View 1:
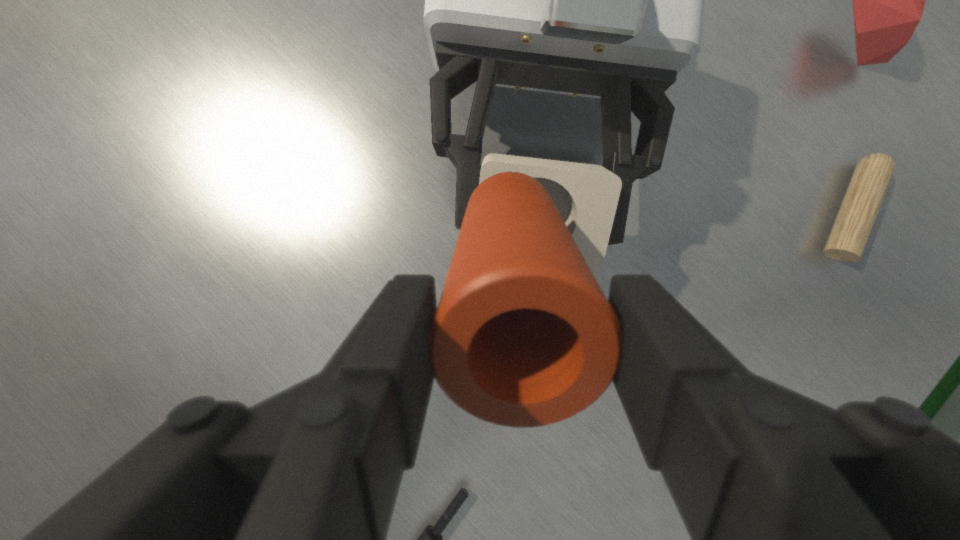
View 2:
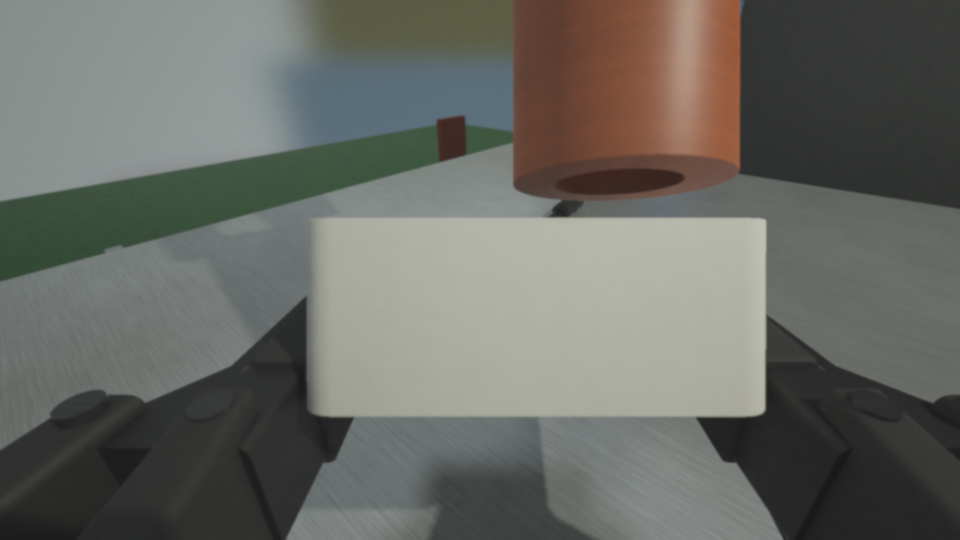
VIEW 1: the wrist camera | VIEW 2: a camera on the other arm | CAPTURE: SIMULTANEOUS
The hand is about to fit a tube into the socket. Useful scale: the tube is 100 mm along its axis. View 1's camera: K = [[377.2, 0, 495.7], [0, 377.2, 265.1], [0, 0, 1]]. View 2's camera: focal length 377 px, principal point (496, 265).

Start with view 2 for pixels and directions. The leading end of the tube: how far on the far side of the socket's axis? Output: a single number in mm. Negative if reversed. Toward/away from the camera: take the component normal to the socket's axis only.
-0.1

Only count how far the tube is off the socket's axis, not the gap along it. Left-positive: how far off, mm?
-12.8 mm

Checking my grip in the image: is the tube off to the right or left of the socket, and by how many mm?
Right, 12.8 mm

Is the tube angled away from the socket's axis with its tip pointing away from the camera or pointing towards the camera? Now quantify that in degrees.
0.0°

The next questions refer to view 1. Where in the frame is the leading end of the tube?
(510, 215)

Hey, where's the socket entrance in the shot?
(535, 219)

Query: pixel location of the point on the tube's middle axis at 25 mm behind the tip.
(512, 234)

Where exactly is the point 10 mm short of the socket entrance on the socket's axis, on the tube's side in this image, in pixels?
(537, 226)

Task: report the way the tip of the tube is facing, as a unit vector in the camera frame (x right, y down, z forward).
[0.00, -0.40, 0.92]

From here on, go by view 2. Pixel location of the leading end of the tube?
(616, 183)

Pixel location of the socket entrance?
(546, 233)

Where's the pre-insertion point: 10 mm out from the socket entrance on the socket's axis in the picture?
(546, 180)

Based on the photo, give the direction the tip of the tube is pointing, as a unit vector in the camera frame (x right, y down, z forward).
[0.00, 1.00, 0.01]

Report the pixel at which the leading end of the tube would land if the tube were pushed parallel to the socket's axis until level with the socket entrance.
(616, 231)

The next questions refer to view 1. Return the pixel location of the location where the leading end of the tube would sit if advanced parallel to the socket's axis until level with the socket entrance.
(509, 210)

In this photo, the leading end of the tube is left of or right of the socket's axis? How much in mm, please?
10.8 mm left

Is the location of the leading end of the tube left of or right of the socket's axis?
left

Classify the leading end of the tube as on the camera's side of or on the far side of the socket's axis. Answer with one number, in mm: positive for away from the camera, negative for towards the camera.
-6.9

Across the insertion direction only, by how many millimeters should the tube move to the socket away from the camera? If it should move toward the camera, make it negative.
+6.9 mm
